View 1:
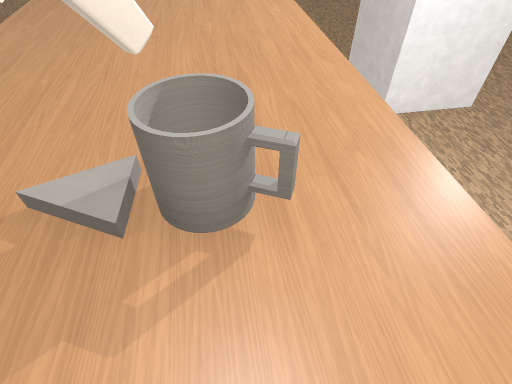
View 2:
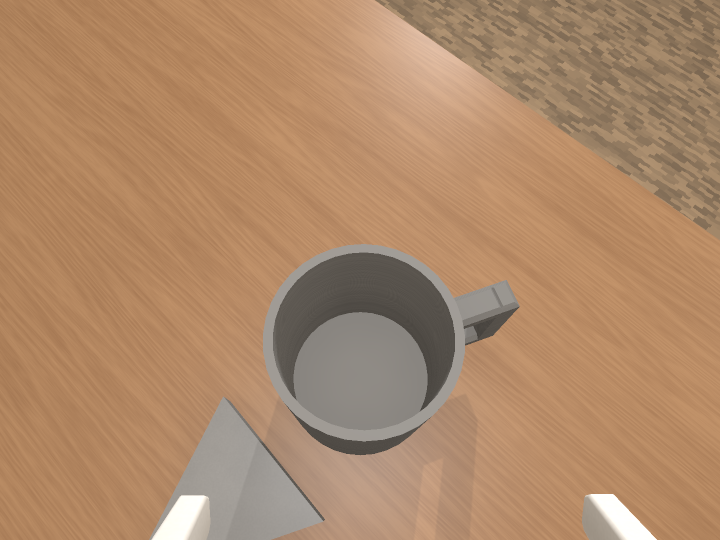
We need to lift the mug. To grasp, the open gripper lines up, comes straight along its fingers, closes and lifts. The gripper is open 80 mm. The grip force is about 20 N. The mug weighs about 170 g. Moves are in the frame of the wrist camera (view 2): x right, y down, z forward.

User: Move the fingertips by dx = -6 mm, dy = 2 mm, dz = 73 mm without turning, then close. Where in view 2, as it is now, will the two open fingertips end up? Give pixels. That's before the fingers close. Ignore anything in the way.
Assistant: (251, 420) and (477, 420)

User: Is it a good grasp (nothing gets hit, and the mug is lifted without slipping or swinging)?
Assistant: No

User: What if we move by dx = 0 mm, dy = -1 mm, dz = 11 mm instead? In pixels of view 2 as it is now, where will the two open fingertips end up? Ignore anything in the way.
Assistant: (223, 483) and (563, 482)

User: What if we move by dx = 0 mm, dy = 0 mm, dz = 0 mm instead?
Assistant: (209, 513) and (582, 511)
